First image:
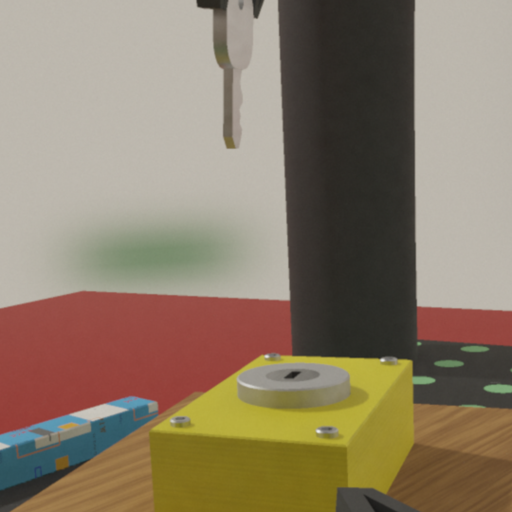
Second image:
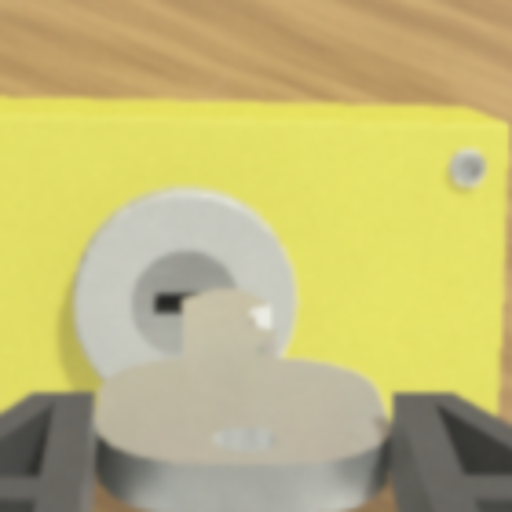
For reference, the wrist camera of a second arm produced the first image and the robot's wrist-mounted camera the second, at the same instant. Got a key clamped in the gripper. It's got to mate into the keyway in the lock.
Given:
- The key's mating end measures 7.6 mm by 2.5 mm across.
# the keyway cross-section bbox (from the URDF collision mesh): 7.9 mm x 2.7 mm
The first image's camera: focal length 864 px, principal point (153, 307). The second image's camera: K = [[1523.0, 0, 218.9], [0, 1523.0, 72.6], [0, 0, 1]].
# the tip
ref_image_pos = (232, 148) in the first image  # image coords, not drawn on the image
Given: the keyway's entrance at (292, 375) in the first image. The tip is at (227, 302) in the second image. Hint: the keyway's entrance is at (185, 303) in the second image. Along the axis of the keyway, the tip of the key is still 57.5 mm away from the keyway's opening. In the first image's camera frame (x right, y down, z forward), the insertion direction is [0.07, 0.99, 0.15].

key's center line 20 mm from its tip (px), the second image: (235, 383)
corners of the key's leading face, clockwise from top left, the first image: (226, 148), (229, 148), (238, 148), (235, 148)
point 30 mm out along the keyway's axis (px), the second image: (200, 366)
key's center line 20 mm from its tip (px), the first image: (233, 65)

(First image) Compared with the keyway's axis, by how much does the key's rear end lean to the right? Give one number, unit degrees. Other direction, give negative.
4

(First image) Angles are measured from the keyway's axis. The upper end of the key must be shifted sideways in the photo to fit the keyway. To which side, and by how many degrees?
Left, 4°
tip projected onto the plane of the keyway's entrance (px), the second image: (190, 201)

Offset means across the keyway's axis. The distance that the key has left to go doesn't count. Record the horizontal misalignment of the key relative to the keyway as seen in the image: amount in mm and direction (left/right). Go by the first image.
12.2 mm left

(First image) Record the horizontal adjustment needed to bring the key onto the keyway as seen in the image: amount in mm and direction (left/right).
12.2 mm right

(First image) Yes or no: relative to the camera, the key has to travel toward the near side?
Yes

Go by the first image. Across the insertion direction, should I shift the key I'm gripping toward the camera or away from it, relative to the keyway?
I should shift it toward the camera.
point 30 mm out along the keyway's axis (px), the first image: (287, 257)
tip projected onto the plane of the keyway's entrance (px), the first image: (244, 372)
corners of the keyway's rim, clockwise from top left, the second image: (154, 292), (217, 293), (216, 314), (154, 314)

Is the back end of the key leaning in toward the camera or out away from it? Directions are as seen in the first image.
toward
